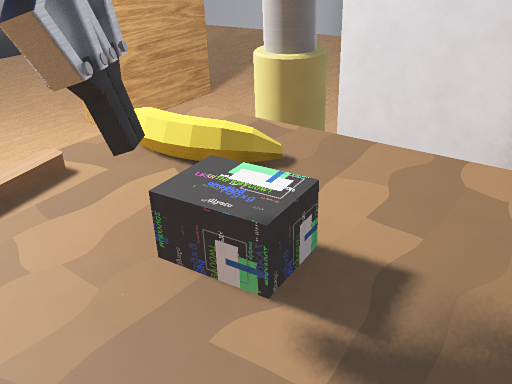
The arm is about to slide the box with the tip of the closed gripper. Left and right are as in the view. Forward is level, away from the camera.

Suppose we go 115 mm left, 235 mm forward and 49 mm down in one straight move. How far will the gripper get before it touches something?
All the way
